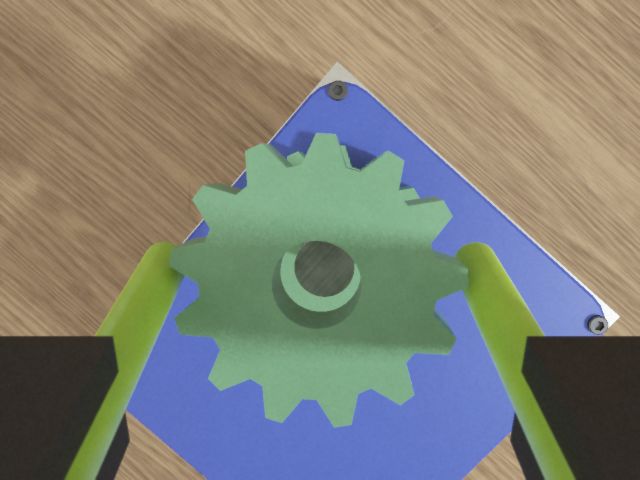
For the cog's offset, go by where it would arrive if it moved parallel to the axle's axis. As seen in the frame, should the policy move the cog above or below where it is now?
Below
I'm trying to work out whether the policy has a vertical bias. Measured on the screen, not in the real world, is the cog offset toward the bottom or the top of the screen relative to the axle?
Top
